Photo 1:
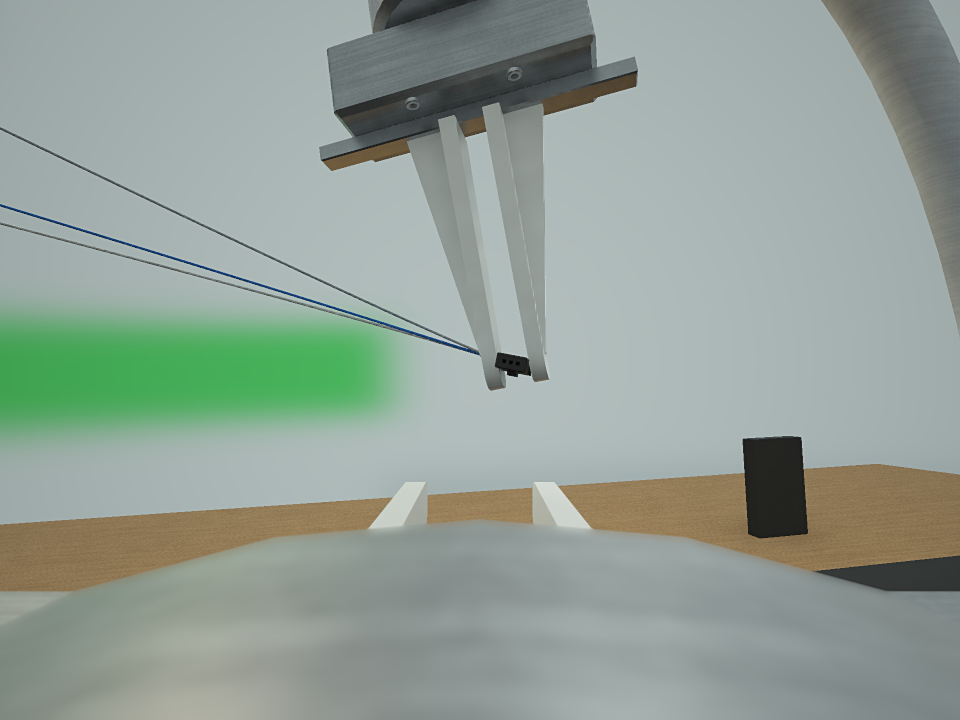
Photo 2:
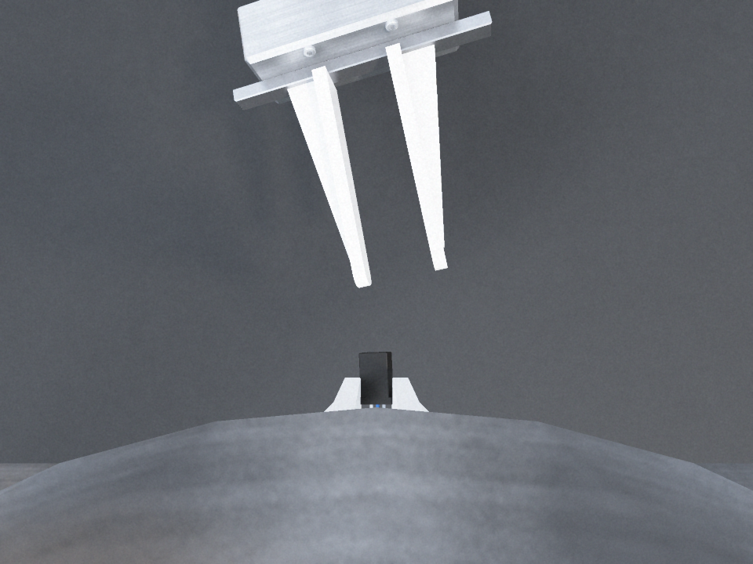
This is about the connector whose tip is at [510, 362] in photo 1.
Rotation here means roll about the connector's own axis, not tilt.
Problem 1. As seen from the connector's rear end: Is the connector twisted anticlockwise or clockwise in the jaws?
anticlockwise

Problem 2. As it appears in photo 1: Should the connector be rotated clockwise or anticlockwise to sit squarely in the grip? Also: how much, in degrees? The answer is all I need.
anticlockwise, 22 degrees
